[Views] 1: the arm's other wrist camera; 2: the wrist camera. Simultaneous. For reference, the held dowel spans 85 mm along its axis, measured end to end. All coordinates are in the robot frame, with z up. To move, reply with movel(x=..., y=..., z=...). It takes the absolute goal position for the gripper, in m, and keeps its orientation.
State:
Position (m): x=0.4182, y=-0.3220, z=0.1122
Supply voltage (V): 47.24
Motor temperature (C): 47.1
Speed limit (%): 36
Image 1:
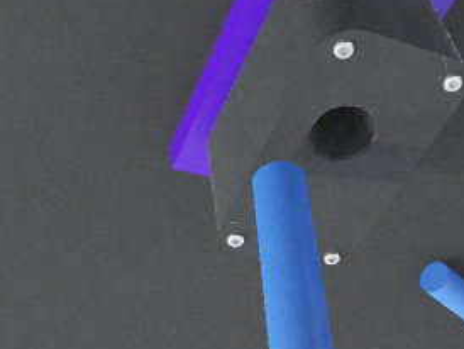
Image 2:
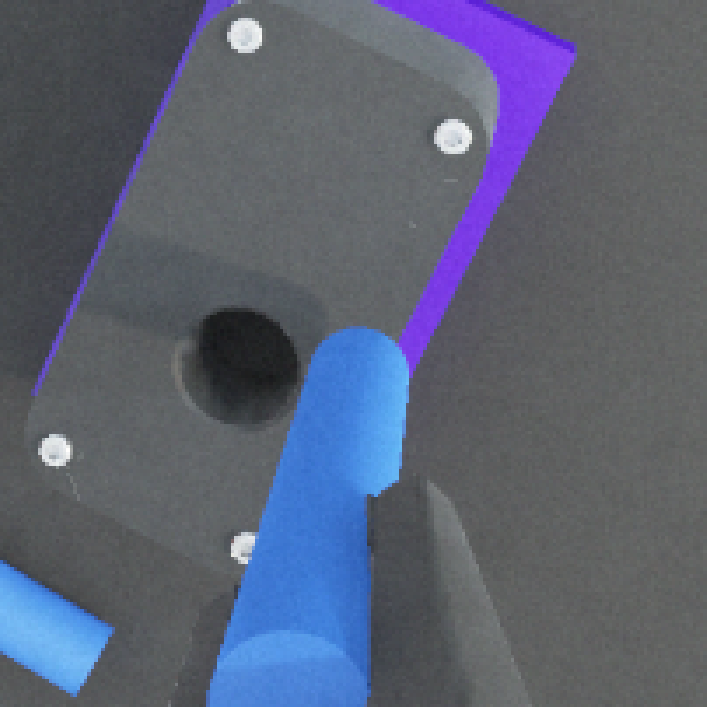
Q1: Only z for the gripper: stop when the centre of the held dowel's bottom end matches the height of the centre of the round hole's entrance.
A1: movel(x=0.4182, y=-0.3220, z=0.1026)
